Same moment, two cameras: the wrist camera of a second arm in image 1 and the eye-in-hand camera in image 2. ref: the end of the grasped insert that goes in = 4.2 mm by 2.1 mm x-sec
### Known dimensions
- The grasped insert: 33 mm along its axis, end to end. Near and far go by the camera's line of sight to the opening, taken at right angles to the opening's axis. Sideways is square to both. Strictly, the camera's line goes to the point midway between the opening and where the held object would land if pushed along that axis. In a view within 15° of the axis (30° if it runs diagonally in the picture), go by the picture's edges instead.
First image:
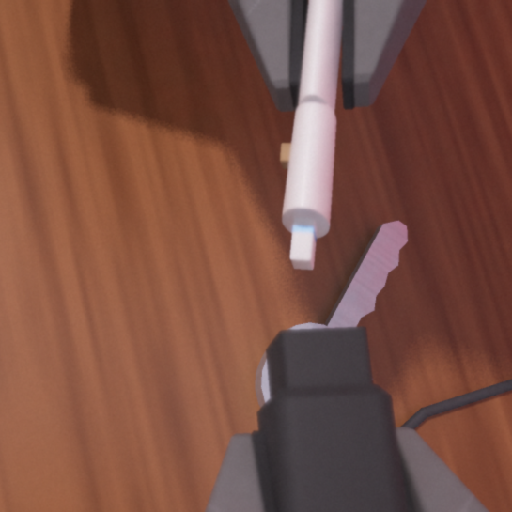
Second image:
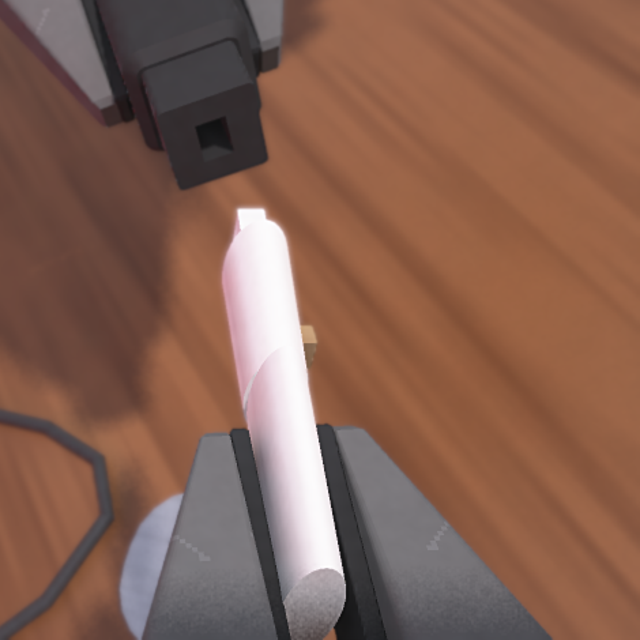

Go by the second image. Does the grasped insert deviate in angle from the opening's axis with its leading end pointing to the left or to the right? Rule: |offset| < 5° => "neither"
right
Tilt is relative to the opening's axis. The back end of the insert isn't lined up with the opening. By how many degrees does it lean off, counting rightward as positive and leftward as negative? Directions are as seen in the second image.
-10°
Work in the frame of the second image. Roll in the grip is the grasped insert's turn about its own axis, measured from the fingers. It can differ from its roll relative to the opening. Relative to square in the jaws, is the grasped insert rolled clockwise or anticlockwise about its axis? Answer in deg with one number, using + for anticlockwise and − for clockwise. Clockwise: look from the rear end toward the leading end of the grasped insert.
0
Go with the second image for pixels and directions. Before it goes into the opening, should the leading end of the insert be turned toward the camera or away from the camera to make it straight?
toward
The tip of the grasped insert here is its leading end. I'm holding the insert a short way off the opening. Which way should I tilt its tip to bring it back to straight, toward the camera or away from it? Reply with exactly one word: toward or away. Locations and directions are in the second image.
toward
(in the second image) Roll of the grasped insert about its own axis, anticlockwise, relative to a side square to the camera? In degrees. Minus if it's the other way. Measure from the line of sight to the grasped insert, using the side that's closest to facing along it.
-13
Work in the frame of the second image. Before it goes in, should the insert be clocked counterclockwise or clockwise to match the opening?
counterclockwise
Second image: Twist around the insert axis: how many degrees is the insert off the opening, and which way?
16°, clockwise
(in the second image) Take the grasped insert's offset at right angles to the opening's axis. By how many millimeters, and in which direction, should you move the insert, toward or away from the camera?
1.8 mm toward the camera
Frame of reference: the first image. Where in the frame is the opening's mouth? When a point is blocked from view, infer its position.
x=313, y=339
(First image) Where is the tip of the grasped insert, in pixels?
x=301, y=264
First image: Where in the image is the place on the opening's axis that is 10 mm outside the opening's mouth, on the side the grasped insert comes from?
x=303, y=247
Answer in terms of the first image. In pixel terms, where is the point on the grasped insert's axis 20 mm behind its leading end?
x=318, y=95
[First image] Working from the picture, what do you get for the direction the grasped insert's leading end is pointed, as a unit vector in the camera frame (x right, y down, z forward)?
[-0.14, 0.97, -0.20]
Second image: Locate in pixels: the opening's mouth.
x=214, y=139
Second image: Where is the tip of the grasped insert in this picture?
x=247, y=225
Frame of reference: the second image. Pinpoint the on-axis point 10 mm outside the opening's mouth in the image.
x=249, y=223
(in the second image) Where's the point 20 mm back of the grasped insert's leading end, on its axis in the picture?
x=281, y=432
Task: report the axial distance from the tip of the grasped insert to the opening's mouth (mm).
8.7
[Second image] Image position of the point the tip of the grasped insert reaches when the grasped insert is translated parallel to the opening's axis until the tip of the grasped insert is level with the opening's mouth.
x=217, y=153
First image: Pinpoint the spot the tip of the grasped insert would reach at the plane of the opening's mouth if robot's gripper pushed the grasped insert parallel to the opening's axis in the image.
x=309, y=342
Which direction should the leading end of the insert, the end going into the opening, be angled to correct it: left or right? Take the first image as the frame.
right
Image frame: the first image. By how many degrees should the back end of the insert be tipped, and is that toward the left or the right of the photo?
11°, toward the left.
